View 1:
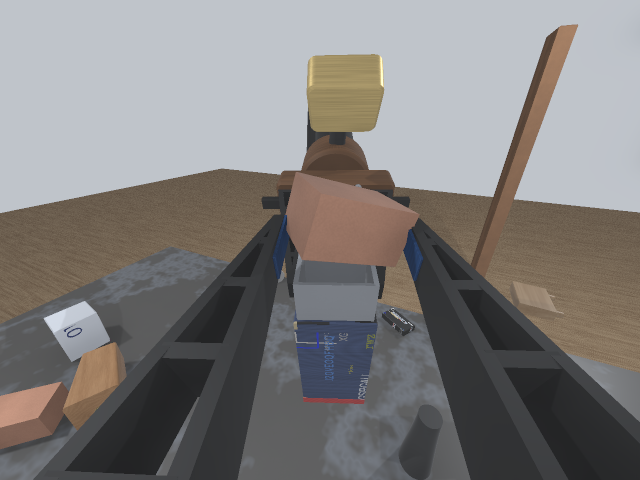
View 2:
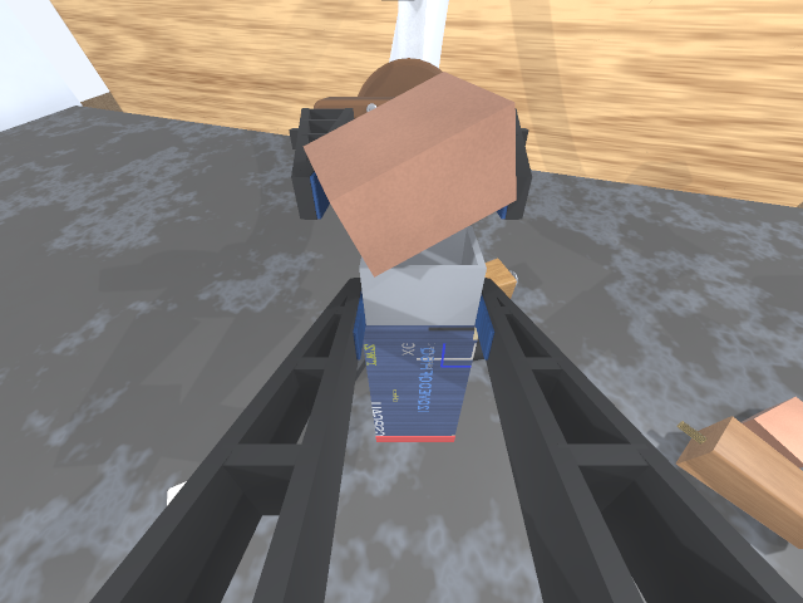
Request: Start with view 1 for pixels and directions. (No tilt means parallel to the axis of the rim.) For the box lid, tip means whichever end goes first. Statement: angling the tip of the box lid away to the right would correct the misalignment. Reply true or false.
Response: true
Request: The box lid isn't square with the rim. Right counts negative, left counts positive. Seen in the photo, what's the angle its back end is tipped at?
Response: -16.6°
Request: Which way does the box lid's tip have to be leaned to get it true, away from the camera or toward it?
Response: Away
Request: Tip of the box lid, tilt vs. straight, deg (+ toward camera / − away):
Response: 13.1°
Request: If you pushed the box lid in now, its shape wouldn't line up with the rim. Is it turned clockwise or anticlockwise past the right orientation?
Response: It's turned anticlockwise past it.
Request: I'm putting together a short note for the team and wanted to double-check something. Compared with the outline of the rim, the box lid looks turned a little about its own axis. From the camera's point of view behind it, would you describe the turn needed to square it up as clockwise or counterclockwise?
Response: Clockwise
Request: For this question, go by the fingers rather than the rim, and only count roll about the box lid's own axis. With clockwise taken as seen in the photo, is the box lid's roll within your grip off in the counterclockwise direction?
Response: Yes
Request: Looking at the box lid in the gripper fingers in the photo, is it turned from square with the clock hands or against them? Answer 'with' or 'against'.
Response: against
